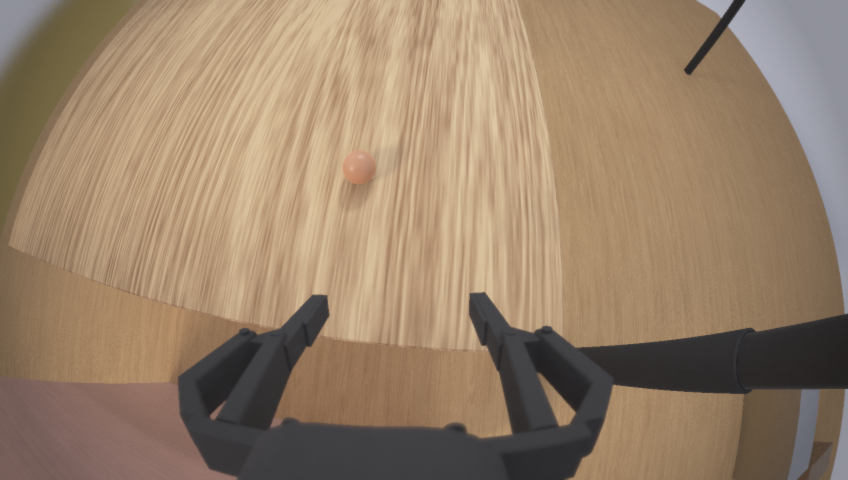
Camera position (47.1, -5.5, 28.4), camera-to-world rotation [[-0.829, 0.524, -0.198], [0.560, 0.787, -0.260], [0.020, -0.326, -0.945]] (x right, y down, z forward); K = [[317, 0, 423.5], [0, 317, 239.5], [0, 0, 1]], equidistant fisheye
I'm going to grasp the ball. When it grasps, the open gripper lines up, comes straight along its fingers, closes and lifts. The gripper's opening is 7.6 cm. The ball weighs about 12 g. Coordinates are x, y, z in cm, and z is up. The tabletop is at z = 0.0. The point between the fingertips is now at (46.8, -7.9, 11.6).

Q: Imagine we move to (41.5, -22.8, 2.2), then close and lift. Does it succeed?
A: Yes.
